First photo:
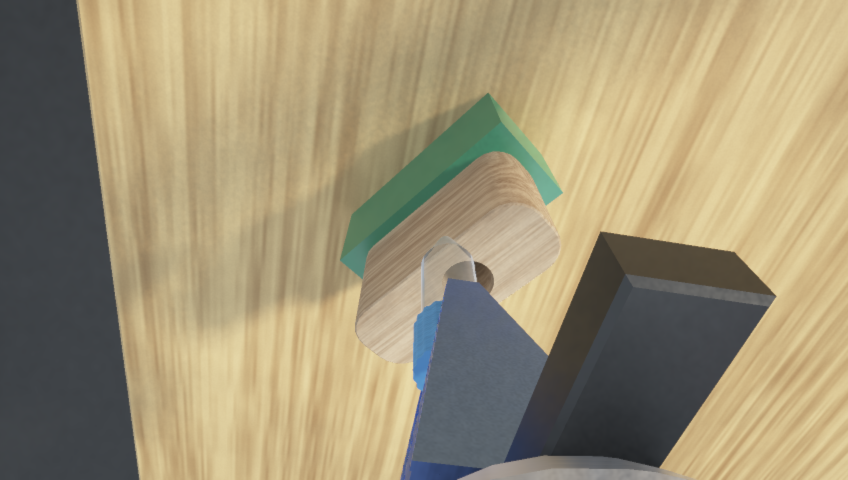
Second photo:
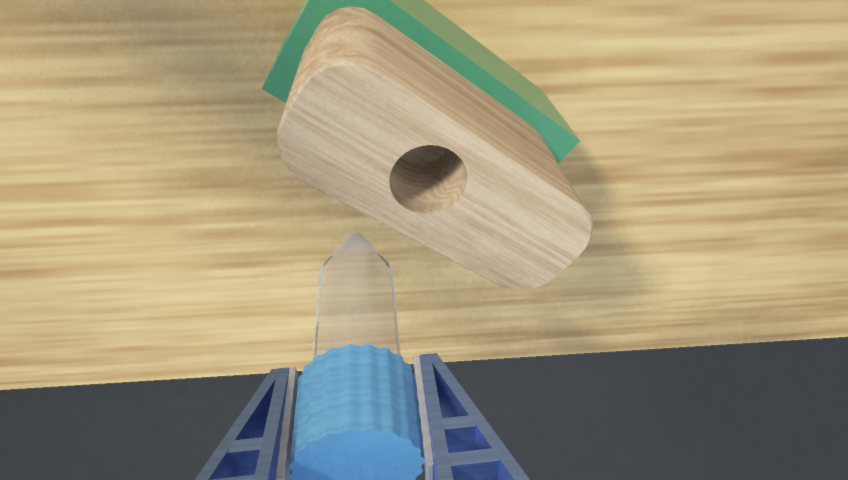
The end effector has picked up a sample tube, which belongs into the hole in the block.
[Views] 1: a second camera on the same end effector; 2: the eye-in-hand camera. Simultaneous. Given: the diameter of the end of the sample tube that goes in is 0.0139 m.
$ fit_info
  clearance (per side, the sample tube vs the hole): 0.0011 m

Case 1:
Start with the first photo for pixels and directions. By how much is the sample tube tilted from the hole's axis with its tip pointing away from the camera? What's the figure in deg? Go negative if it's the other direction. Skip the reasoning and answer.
-1
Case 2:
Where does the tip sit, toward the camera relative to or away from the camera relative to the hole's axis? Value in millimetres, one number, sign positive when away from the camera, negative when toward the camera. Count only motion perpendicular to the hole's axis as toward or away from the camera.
-18
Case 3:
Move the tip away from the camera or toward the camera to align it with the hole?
Away
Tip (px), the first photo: (445,241)
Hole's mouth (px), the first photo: (468,282)
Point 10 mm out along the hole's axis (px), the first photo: (470,302)
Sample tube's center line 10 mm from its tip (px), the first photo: (447,260)
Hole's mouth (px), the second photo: (428,181)
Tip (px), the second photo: (356,239)
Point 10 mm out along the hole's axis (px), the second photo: (433,207)
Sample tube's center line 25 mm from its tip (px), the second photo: (356,325)
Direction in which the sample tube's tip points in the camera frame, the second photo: [-0.10, -0.60, 0.80]
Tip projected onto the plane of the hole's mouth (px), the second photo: (356,227)
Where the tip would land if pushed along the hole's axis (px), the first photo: (445,233)
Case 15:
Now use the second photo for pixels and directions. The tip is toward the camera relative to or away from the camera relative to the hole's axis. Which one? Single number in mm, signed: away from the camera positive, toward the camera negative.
10
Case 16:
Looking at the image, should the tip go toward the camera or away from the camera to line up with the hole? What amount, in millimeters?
10 mm toward
